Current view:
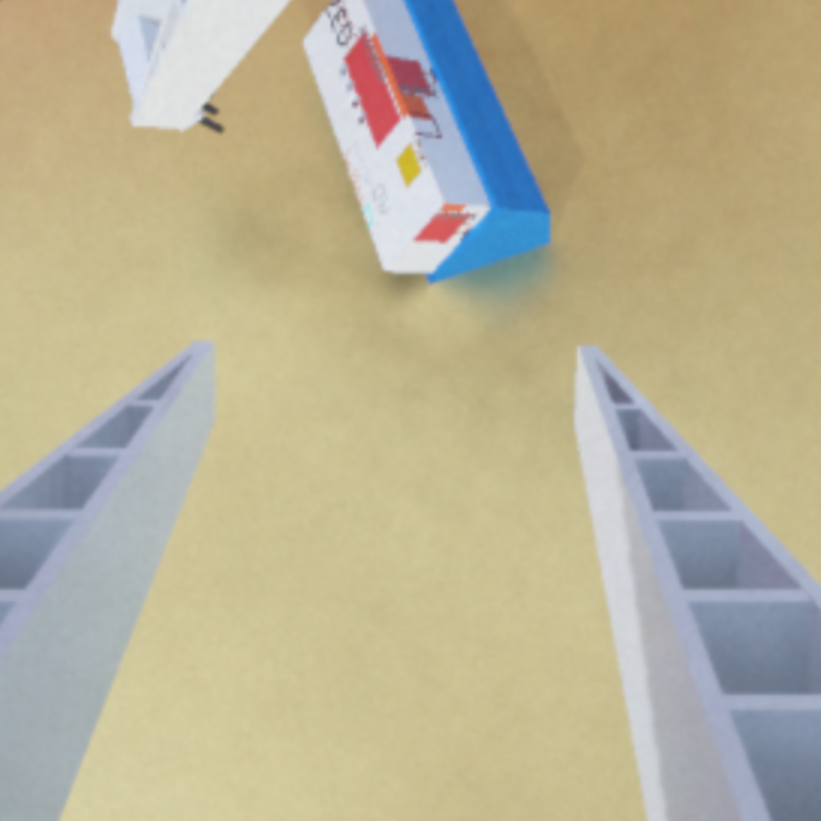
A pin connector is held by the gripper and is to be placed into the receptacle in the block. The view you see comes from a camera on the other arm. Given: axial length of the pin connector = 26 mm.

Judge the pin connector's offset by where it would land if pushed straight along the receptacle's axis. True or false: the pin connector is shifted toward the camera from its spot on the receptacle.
False

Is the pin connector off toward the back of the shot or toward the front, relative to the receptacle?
Toward the back

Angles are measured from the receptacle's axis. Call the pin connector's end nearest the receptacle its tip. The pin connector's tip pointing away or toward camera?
away

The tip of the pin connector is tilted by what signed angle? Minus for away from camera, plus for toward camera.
-19°

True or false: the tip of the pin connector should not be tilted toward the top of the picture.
False

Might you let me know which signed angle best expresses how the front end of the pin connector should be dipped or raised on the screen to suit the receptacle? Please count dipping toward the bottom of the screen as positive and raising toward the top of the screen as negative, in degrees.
-16°

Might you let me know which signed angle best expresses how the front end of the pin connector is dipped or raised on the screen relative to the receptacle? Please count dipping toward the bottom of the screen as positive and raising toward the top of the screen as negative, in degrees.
+16°

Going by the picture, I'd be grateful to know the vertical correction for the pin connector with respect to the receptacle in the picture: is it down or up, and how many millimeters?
Up, 6.8 mm
